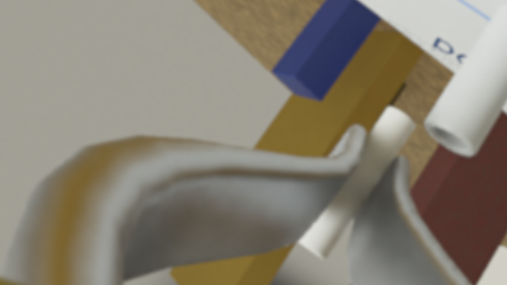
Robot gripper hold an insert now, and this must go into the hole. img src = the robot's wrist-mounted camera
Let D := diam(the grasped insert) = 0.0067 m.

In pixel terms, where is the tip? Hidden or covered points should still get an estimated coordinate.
[401, 117]
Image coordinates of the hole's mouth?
[448, 139]
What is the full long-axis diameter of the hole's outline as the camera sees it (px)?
39
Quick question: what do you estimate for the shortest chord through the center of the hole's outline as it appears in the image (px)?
11
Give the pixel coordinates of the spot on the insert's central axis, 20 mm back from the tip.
[344, 201]
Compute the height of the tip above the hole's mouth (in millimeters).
3
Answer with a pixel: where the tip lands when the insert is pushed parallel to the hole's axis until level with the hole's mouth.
[409, 105]
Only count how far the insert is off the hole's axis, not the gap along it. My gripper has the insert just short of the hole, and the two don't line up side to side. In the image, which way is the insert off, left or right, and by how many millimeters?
Left, 10 mm
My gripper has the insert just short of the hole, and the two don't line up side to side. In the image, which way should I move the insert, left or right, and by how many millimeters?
Right, 10 mm
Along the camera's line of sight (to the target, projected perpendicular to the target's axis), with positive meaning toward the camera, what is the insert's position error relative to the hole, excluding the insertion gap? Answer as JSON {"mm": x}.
{"mm": 5}
